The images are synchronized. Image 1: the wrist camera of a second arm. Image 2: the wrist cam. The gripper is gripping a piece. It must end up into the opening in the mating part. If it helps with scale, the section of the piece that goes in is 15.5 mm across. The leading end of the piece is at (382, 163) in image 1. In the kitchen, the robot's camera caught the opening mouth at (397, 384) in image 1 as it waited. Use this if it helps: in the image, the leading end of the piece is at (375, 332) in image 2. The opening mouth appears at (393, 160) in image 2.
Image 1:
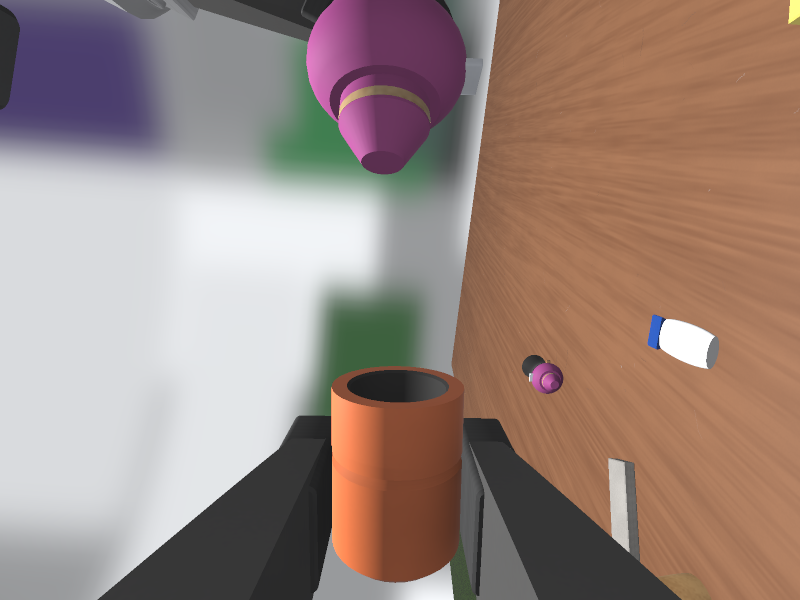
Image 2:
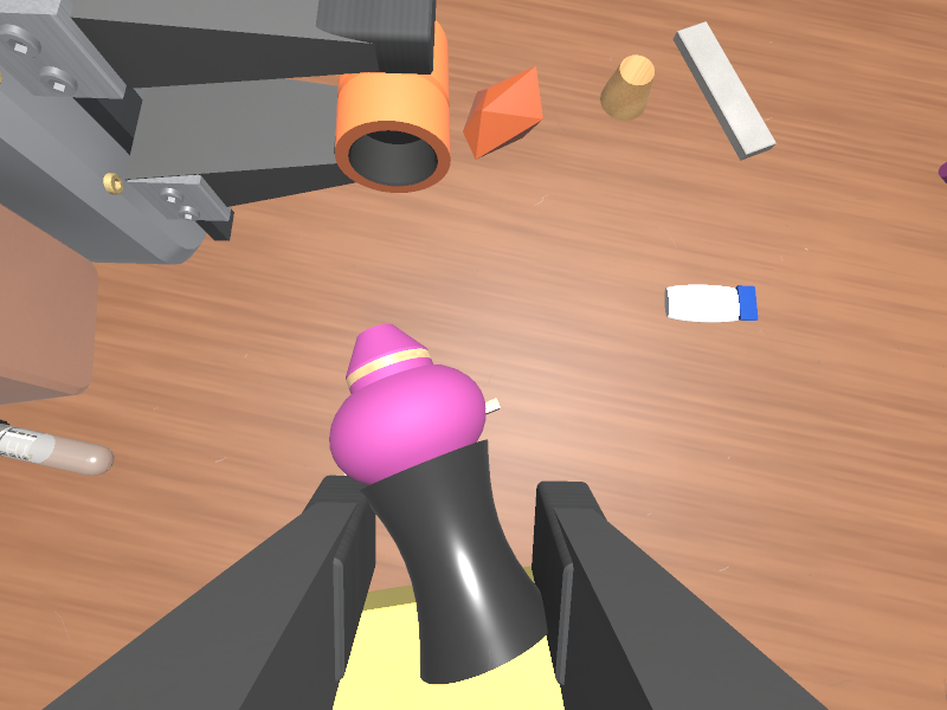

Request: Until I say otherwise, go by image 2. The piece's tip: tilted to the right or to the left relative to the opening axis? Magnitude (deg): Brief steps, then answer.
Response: Tip at (375, 332)
50 mm back along its center line: (477, 607)
If it were straight, that would be at (369, 634)
The difference has a component of 107.5 px to the right
At about 6.26 px/mm, that's 107.5 / 6.26 = 17.2 mm
Its rear end leans asin(17.2 / 50) = 20° that way, so its tip points to the left
Answer: 20 degrees left

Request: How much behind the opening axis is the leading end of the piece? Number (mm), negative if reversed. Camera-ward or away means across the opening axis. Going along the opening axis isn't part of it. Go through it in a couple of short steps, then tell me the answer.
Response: Image 2: tip at (375, 332), opening at (393, 160)
Image 1: tip at (382, 163), opening at (397, 384)
Let g be the gap along the axis, d the offset away from image 2's camera, and s the offset to the right in image 2
s ≈ -2.9 mm
In image 2 it looks 29.8 mm out along the axis: 0.81 g + 0.58 d + 0.01 s = 29.8
In image 1 it looks -3.1 mm across the axis (right is positive): 0.99 d + 0.14 s = -3.1
Solving: g = 38.8 mm, d = -2.7 mm
Answer: -2.7

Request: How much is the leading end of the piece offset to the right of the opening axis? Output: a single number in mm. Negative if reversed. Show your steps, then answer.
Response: Tip at (375, 332), opening at (393, 160)
Gap along the axis ≈ 38.8 mm
Pushed straight in, it lands at (379, 151)
Its miss has a component of 14.3 px to the left
Scale that way ≈ 4.91 px/mm
Offset = 14.3 / 4.91 = 2.9 mm
Answer: -2.9

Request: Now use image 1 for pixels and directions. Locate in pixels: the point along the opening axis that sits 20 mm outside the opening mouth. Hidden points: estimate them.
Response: (399, 275)

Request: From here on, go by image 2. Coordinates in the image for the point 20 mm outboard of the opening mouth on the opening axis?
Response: (392, 247)

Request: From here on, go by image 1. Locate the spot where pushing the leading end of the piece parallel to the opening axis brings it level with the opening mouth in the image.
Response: (380, 388)
